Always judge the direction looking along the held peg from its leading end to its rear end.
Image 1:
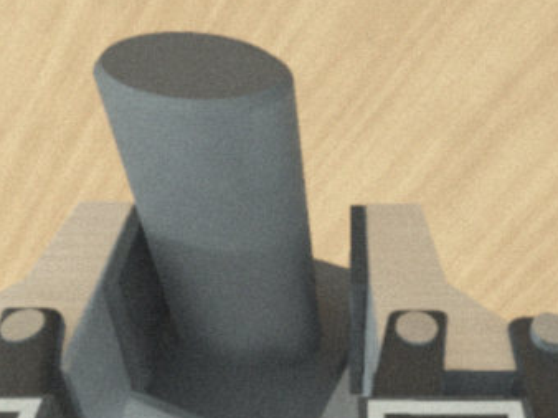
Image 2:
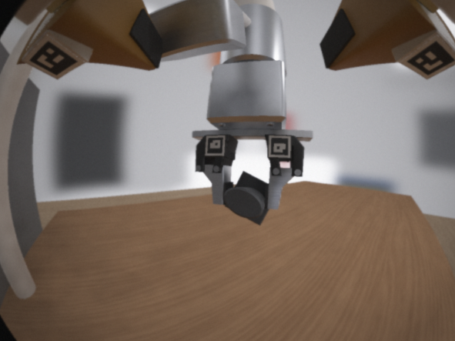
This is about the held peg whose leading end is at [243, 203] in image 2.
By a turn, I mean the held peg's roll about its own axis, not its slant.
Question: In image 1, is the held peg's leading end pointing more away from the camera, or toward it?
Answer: Toward
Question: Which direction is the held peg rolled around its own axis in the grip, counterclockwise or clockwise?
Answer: Clockwise
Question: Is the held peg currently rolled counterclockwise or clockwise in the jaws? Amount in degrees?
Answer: Clockwise, 24.3°
